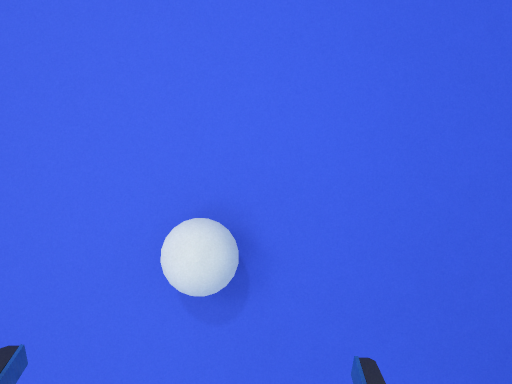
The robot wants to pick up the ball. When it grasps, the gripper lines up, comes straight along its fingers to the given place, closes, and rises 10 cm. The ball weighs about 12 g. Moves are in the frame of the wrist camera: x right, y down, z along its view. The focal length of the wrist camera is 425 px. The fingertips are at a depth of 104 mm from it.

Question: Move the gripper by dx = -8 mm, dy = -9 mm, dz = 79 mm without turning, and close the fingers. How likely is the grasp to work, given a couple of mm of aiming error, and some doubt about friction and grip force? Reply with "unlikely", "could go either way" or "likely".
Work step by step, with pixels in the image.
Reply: Open fingertips: (108, 263) and (293, 270)
Their height above the table: 19 mm
Way in: clear.
The fingers overlap it by 13 mm from their tips.
Width at the pads: 31 mm
Once gripped, the pads press on it about 15° from head-on.
Weight: about 12 g
Center of mass: (199, 256)
The pads can hold that.
Answer: likely

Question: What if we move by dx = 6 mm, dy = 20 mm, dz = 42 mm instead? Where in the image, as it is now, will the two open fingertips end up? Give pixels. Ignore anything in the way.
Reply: (111, 366) and (342, 373)

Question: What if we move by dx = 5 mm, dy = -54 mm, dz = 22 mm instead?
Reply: (83, 141) and (351, 154)
